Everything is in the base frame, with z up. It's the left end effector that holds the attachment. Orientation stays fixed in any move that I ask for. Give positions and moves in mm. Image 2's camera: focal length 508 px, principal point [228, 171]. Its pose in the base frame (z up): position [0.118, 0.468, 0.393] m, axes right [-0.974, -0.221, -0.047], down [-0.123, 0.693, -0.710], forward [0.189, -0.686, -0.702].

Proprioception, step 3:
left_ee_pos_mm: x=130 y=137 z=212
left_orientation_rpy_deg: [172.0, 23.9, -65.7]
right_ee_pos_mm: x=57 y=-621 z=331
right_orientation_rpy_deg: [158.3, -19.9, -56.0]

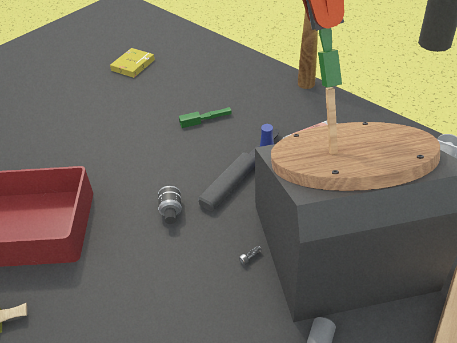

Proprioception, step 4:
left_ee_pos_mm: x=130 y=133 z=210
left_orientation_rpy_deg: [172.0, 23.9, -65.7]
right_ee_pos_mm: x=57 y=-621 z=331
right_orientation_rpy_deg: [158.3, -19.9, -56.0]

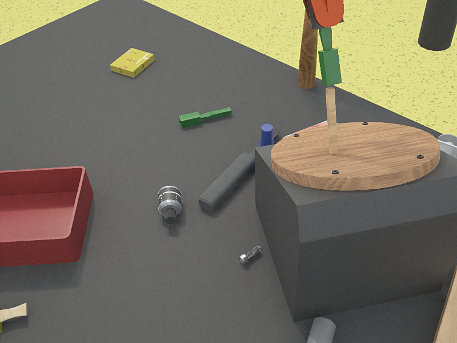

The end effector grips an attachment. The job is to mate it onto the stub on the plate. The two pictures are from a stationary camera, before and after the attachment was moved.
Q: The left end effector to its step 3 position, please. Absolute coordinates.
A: x=130 y=137 z=212
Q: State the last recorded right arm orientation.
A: [158.3, -19.9, -56.0]
